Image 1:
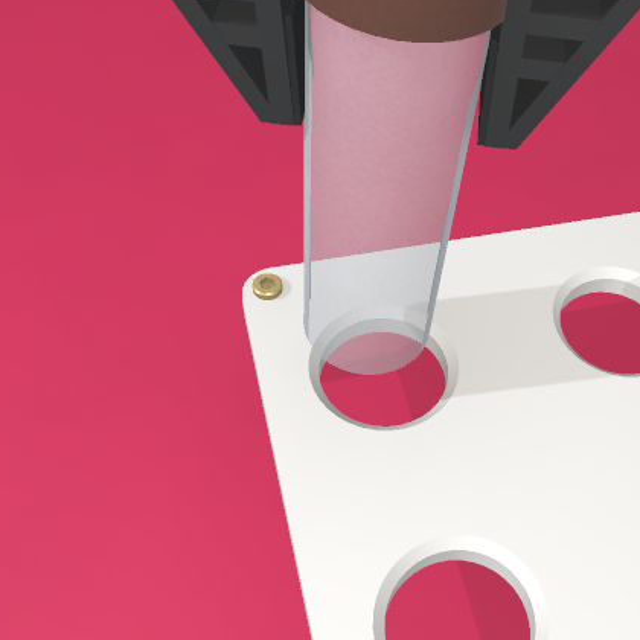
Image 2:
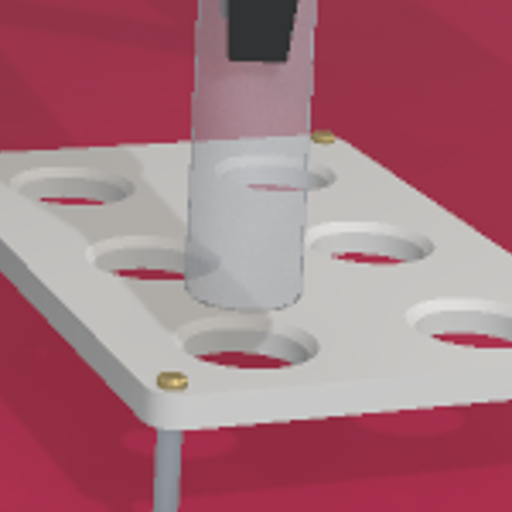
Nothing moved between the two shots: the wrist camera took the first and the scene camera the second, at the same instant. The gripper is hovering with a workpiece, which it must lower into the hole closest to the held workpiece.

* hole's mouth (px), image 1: x=384, y=364
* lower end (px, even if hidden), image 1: x=367, y=324
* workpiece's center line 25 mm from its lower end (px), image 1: x=376, y=238
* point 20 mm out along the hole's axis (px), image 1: x=389, y=305
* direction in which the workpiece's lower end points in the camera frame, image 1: [-0.18, 0.58, 0.79]
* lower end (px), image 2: x=242, y=295
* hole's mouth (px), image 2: x=245, y=341
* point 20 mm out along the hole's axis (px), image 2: x=251, y=245
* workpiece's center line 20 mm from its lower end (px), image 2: x=247, y=197
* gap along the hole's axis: 11.0 mm
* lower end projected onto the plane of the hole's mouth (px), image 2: x=239, y=348
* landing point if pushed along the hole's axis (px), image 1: x=365, y=356

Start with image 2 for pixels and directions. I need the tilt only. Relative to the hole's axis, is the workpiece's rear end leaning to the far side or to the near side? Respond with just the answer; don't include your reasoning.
far side

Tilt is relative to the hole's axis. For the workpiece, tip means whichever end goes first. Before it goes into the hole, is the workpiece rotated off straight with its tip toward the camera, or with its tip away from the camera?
It's rotated with its tip toward the camera.

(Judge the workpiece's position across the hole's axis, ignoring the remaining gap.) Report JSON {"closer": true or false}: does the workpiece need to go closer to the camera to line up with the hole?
{"closer": false}

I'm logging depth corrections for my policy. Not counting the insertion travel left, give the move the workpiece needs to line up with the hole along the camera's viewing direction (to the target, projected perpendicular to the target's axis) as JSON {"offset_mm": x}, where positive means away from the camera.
{"offset_mm": 4.1}

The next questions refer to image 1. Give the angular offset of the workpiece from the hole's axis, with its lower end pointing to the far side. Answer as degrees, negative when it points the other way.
0

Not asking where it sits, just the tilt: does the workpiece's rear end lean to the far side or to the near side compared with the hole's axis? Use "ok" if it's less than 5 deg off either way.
ok

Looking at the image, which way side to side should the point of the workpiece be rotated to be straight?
Right

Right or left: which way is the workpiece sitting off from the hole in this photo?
left

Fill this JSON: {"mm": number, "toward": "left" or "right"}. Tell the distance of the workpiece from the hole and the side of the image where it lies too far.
{"mm": 3.9, "toward": "left"}
